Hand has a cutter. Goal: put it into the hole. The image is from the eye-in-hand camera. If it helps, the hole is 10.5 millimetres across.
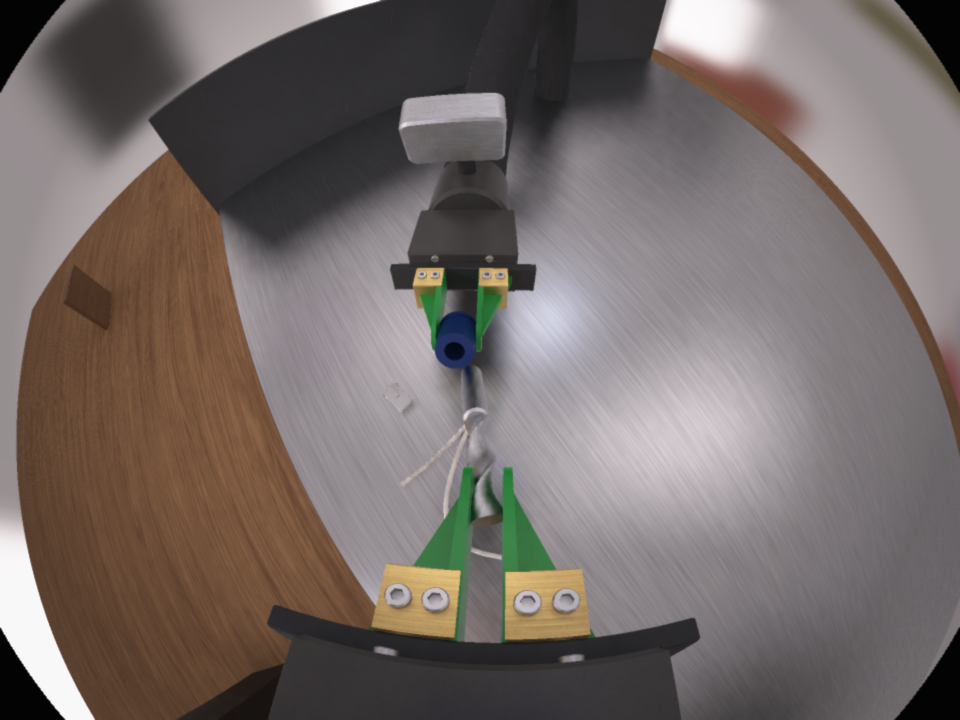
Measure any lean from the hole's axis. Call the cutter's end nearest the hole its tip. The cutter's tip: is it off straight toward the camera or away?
Away, by 5°.
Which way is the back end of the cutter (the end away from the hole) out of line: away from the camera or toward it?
Toward it
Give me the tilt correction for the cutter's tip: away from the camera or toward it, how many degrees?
Toward the camera, 5°
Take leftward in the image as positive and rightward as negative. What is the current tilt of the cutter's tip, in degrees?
5°
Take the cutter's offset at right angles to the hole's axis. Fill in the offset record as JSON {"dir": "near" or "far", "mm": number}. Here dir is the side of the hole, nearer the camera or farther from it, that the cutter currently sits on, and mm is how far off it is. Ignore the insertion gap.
{"dir": "far", "mm": 8.0}
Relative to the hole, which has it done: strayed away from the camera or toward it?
away
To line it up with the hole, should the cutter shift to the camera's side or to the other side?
the camera's side
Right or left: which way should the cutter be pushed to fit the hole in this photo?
It should be pushed to the left.
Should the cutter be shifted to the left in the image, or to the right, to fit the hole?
It should be shifted to the left.
